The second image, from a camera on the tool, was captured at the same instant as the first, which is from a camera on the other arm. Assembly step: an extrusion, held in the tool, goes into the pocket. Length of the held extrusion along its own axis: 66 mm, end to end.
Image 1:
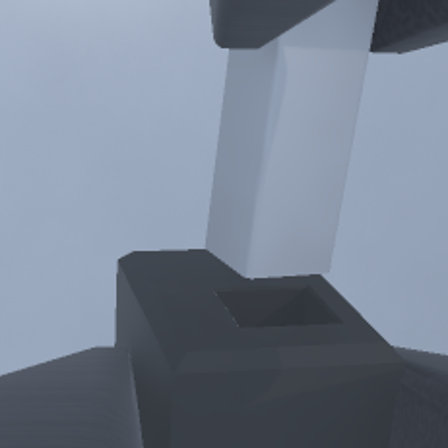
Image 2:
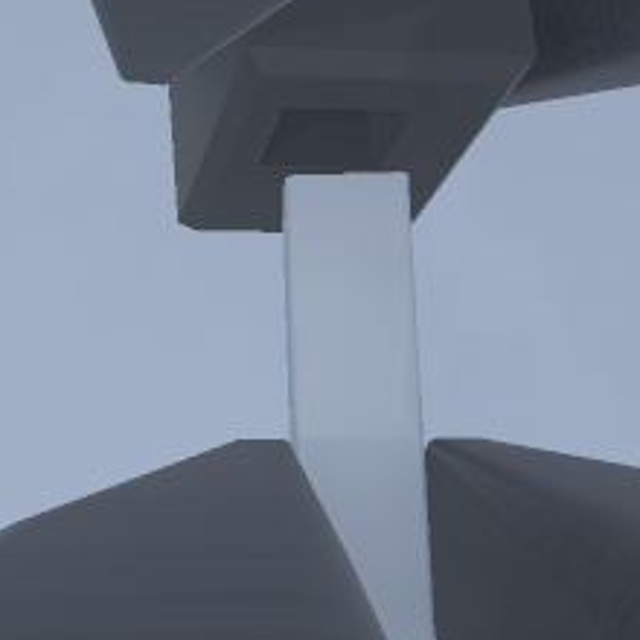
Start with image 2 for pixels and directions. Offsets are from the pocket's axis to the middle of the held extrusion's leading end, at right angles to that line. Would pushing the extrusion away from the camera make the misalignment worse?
Yes

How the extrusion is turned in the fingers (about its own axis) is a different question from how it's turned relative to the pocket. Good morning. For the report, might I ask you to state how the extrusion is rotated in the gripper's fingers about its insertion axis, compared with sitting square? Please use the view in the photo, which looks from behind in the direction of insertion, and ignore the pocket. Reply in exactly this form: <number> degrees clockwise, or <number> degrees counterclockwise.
3 degrees counterclockwise

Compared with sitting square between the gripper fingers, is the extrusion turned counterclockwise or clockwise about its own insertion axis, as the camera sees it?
Counterclockwise

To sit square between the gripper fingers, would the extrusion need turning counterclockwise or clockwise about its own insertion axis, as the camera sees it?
Clockwise

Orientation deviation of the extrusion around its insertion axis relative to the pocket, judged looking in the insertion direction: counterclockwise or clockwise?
counterclockwise

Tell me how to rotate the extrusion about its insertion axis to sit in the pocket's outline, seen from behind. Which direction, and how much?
Clockwise, 12 degrees

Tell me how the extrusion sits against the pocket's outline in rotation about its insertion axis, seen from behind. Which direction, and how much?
Counterclockwise, 12 degrees

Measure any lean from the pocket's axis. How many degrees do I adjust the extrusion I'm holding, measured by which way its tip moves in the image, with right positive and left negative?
-3°

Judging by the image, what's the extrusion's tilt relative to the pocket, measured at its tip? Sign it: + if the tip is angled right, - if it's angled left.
3°

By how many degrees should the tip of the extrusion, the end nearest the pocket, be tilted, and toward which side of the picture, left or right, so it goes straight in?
3° to the left
